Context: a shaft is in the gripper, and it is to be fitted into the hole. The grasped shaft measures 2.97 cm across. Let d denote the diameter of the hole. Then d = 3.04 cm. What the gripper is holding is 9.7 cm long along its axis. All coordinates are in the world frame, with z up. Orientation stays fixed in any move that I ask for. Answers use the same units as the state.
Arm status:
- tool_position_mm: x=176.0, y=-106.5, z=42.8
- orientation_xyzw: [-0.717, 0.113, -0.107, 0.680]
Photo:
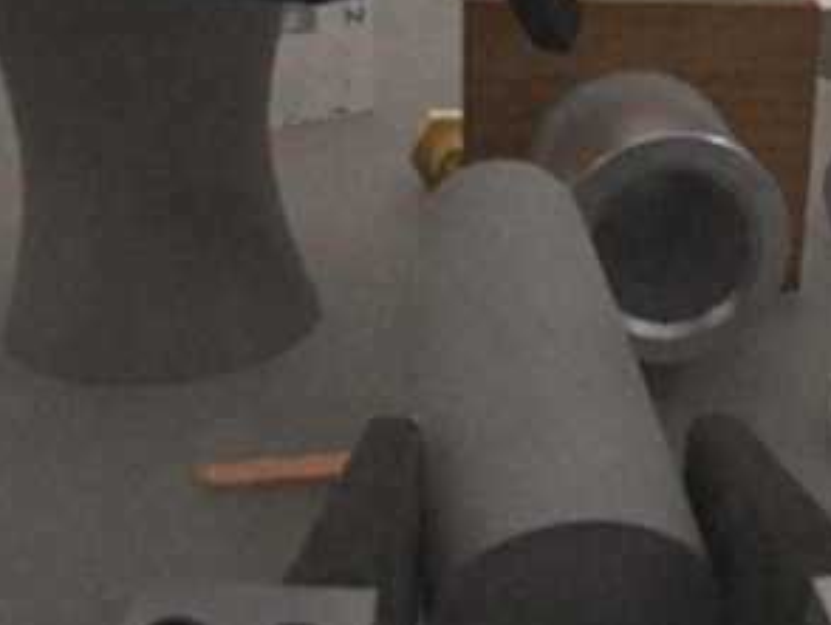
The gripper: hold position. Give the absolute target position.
x=176.0, y=-106.5, z=42.8

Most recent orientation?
[-0.717, 0.113, -0.107, 0.680]
